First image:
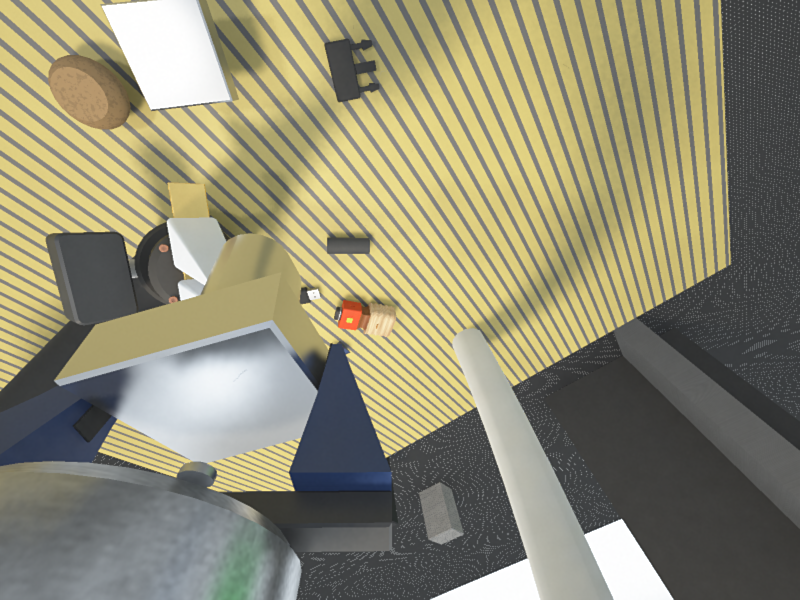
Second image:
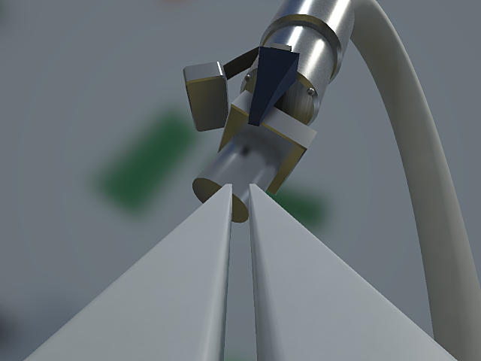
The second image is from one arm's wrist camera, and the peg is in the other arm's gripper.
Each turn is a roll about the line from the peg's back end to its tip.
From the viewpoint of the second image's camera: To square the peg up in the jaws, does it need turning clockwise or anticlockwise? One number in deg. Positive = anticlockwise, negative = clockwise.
14

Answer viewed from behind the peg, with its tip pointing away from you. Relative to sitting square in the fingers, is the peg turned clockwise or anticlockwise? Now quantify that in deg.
anticlockwise, 14°

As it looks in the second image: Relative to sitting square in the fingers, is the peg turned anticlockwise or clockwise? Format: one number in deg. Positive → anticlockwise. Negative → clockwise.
-14

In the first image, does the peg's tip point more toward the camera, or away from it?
away
